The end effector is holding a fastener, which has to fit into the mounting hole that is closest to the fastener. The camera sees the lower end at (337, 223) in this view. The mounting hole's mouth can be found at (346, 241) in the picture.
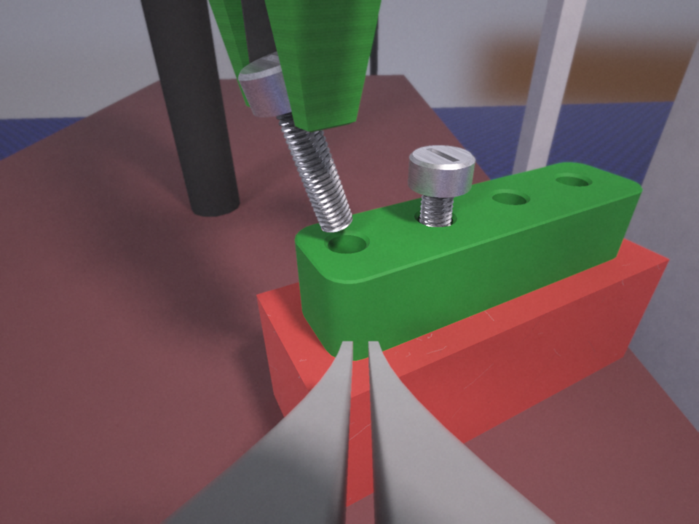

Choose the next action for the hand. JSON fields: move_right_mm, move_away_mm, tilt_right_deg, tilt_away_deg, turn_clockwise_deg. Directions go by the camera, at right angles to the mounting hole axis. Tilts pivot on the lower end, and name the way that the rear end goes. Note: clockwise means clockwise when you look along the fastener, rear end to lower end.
{"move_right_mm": 3.2, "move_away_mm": -4.1, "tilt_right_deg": 16, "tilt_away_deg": 5, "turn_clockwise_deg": 0}
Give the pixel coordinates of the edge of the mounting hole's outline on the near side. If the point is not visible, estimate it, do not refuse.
(347, 251)
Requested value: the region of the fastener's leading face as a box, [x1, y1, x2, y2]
[321, 213, 352, 233]
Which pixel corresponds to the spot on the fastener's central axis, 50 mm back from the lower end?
(282, 78)
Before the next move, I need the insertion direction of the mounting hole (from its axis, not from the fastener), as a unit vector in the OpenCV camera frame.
[0.02, 0.84, 0.55]
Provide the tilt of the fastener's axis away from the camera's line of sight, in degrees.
59 deg
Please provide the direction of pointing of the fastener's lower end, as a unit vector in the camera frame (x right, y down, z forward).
[0.28, 0.75, 0.60]
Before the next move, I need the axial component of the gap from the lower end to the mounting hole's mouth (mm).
5.1 mm
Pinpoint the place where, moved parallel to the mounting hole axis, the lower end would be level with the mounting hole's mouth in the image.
(337, 235)
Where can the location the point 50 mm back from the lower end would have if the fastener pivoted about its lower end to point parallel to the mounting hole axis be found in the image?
(331, 66)
